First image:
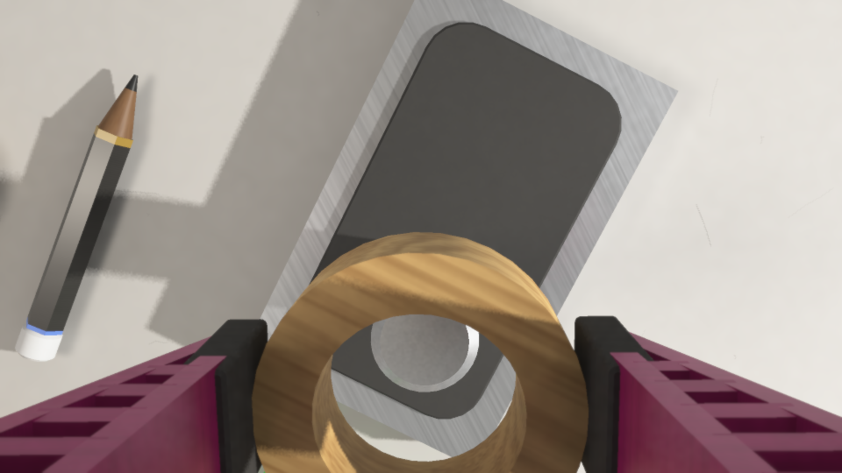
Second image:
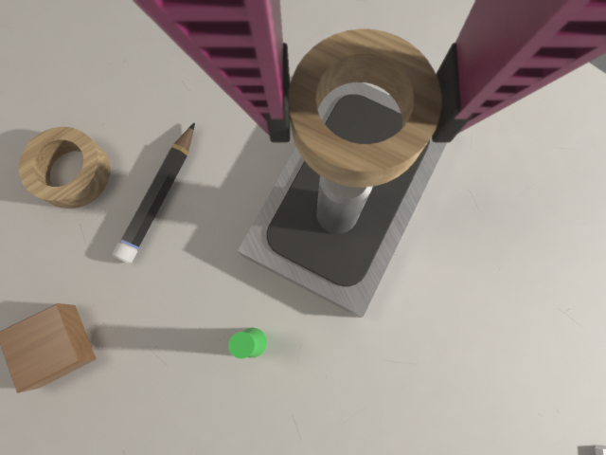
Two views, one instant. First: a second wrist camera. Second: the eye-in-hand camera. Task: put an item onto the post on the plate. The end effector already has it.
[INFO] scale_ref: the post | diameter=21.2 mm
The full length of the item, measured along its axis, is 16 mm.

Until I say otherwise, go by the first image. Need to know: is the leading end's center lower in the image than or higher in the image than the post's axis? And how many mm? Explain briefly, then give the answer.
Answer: Leading end at [423, 374], post at [424, 342]
Gap along the axis ≈ 37.1 mm
Pushed straight on, it lands at [426, 317]
Its miss has a component of 25.5 px up in the image
Scale that way ≈ 5.06 px/mm
Offset = 25.5 / 5.06 = 5.0 mm
Answer: Higher, 5.0 mm
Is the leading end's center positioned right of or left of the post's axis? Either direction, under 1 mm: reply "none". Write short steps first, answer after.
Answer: Leading end at [423, 374], post at [424, 342]
Gap along the axis ≈ 37.1 mm
Pushed straight on, it lands at [426, 317]
Its miss has a component of 1.7 px right
Scale that way ≈ 5.19 px/mm
Offset = 1.7 / 5.19 = 0.3 mm
Answer: none
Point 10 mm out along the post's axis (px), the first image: [423, 356]
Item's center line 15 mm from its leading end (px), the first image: [418, 415]
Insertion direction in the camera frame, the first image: [0.02, -0.13, 0.99]
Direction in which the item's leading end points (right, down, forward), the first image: [0.04, -0.17, 0.98]
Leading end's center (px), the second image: [358, 122]
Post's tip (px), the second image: [347, 177]
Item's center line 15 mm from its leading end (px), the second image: [364, 99]
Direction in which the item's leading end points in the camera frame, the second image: [0.02, 0.18, 0.98]
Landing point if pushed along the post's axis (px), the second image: [347, 165]
